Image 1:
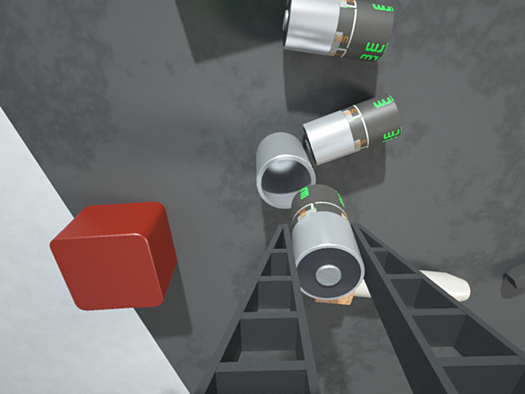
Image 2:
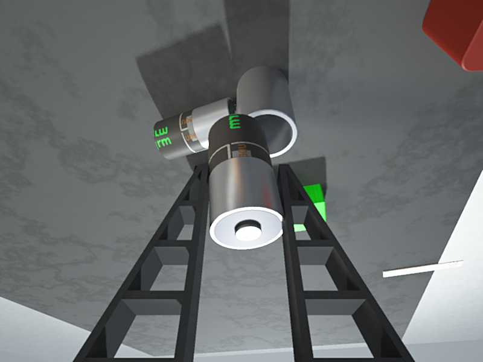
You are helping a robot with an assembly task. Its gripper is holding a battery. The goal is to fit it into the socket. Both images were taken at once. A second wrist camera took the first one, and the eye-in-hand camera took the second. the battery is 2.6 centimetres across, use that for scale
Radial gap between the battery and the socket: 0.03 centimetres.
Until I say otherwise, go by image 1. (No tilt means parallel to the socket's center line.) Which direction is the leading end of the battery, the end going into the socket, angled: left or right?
right
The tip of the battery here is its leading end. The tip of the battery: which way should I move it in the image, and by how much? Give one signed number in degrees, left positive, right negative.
5°
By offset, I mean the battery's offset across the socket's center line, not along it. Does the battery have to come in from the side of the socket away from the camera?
Yes
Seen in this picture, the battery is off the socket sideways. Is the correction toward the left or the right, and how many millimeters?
Toward the left, 11.4 mm
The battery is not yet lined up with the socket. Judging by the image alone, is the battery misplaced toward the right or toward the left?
Toward the right
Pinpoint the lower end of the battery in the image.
(316, 207)
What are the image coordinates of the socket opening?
(286, 183)
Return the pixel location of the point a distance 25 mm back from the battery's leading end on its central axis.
(321, 235)
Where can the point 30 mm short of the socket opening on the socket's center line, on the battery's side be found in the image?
(292, 211)
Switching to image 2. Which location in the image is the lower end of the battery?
(236, 137)
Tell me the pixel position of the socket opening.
(266, 136)
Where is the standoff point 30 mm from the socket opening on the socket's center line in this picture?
(270, 180)
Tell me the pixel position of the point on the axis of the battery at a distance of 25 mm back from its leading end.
(241, 176)
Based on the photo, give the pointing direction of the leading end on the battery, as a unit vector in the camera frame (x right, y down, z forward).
[-0.09, -0.73, 0.67]
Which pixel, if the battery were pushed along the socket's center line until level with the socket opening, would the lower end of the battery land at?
(237, 122)
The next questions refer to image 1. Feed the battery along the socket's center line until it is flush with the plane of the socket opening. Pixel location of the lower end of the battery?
(312, 197)
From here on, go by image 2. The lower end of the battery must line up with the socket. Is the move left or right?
right
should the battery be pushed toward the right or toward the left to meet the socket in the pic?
toward the right
